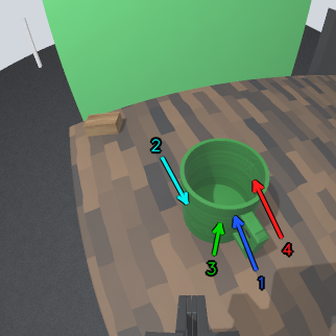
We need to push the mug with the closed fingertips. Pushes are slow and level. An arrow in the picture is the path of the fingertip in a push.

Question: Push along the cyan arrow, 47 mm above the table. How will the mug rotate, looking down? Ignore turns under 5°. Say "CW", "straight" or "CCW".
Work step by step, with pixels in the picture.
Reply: The push goes from (162, 158) to (186, 202).
In the picture, it goes mostly down.
The center of mass is at (222, 201). Projected to the push's height, it's at (224, 193).
The push's line passes left of the center of mass.
Pushing down, left of the center of mass, turns it counterclockwise.
Answer: CCW
